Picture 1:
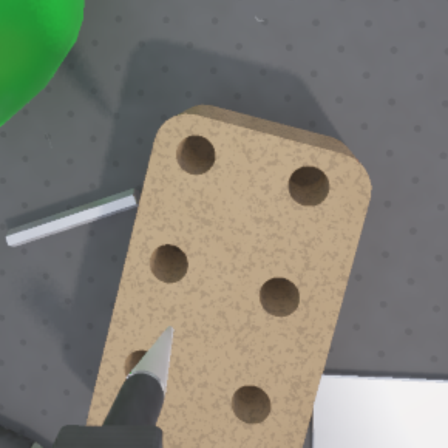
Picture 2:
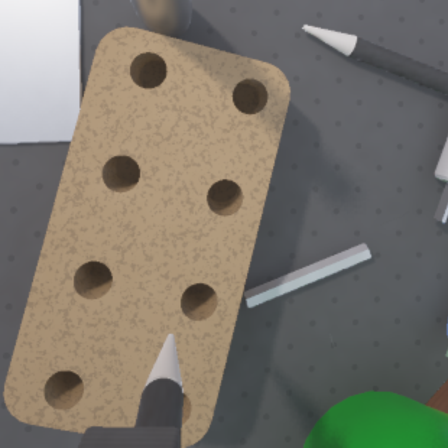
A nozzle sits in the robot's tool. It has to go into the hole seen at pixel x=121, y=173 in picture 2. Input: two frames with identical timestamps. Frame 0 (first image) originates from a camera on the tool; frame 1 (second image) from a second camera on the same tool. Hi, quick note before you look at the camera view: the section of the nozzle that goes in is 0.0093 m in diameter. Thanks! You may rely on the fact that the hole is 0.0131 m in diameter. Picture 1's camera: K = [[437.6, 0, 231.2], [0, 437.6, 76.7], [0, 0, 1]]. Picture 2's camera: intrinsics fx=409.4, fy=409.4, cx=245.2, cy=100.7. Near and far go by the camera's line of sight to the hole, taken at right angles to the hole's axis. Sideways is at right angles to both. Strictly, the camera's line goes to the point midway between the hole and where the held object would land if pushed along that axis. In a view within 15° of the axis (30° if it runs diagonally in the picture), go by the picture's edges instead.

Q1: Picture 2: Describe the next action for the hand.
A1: Shift the nozzle 34.6 mm left and 30.4 mm closer to the camera. Then push it straight in.
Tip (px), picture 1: (170, 329)
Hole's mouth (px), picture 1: (251, 404)
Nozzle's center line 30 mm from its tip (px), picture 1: (132, 418)
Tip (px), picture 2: (170, 337)
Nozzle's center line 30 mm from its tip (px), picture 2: (159, 420)
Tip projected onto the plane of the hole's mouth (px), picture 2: (177, 292)
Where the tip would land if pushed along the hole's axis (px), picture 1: (191, 275)

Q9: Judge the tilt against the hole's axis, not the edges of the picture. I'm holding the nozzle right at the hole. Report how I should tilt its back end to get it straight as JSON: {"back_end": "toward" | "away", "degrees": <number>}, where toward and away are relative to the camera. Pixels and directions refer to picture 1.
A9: {"back_end": "away", "degrees": 2}

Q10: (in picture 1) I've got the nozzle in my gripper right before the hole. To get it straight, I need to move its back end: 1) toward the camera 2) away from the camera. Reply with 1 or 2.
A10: 2
